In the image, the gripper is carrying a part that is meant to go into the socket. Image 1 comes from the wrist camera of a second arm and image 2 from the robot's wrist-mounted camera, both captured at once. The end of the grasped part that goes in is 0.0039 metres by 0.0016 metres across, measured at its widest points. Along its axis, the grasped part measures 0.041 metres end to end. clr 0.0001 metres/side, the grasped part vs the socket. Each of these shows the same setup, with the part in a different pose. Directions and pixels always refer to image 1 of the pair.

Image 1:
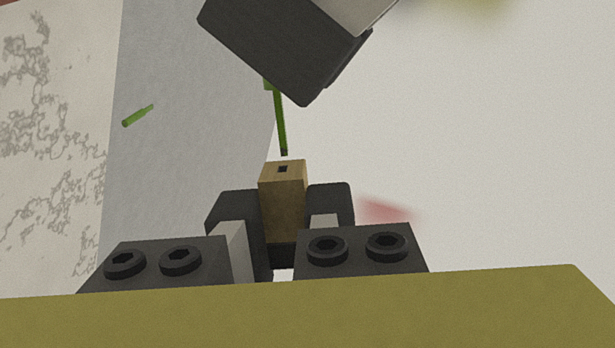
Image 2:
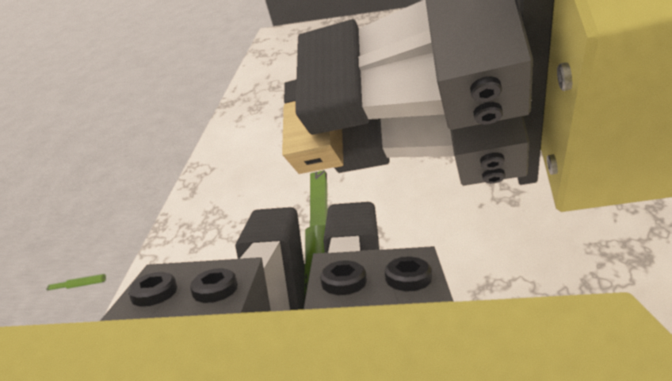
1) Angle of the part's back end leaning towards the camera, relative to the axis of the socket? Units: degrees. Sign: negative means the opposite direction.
-1
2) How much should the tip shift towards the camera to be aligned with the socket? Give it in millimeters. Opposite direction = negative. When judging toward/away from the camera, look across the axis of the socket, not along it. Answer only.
-2.0
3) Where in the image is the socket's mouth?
(282, 168)

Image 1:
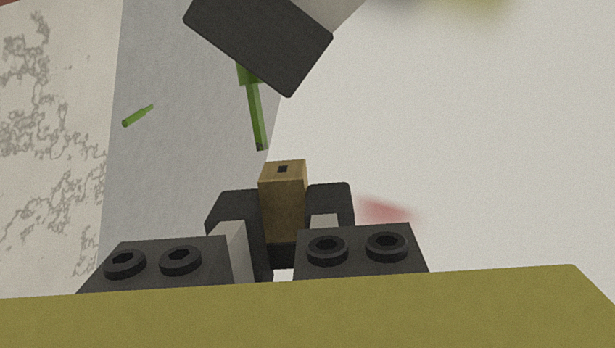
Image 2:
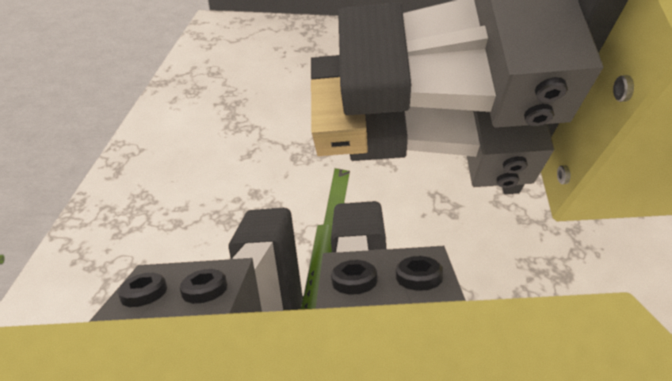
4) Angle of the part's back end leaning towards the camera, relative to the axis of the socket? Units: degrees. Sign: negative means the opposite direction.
-13
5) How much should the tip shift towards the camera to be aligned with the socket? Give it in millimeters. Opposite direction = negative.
0.7
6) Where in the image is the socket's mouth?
(282, 168)

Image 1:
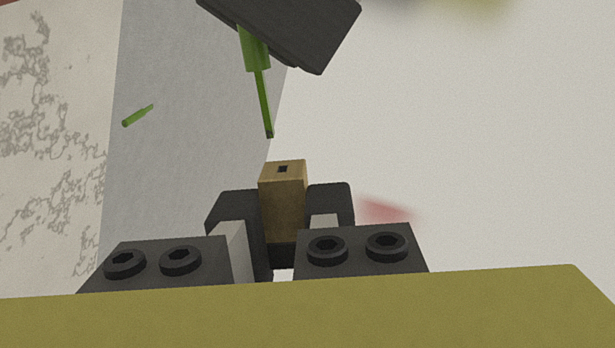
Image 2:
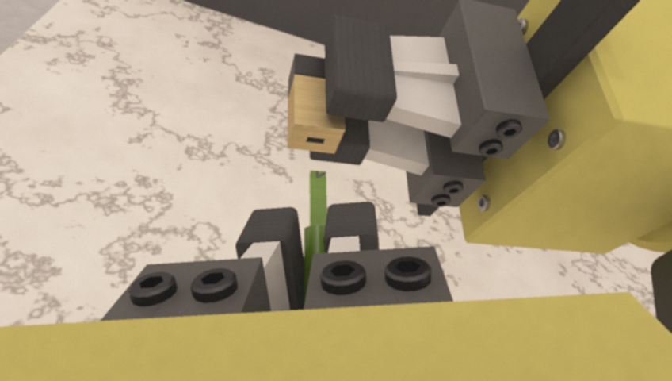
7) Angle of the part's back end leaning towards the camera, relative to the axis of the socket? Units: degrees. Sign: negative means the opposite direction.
0
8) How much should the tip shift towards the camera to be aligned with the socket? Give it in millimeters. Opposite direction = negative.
-0.5
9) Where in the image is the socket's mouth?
(282, 168)

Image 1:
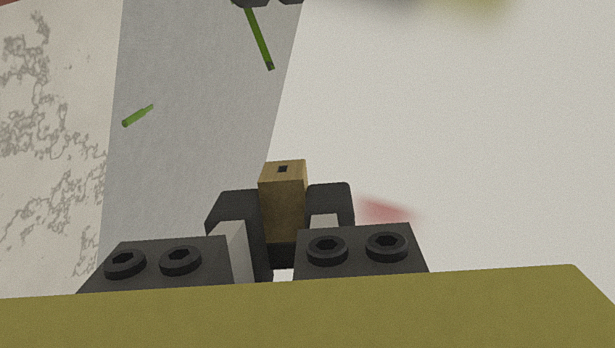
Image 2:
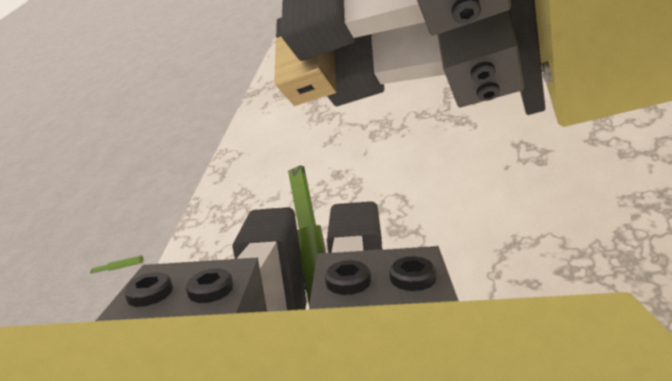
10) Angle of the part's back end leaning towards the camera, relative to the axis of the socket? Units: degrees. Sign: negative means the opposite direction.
3
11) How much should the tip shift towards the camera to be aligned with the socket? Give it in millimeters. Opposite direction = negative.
2.7
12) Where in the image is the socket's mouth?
(282, 168)
